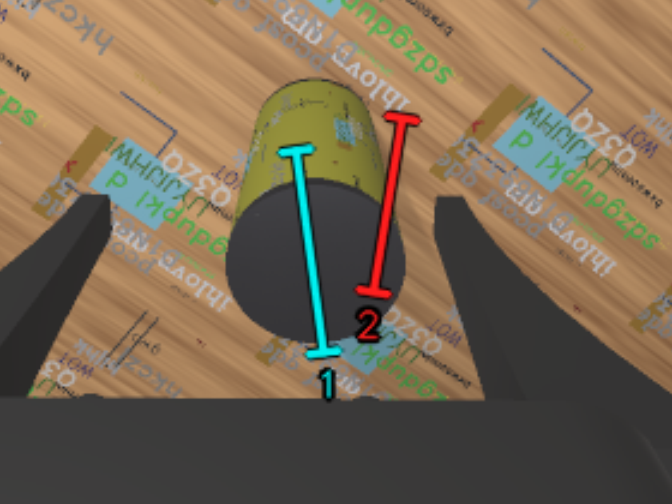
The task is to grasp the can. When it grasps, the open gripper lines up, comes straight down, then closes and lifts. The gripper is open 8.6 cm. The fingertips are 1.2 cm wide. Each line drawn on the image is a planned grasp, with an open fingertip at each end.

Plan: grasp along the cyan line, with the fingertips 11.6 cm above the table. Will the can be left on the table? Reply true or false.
false
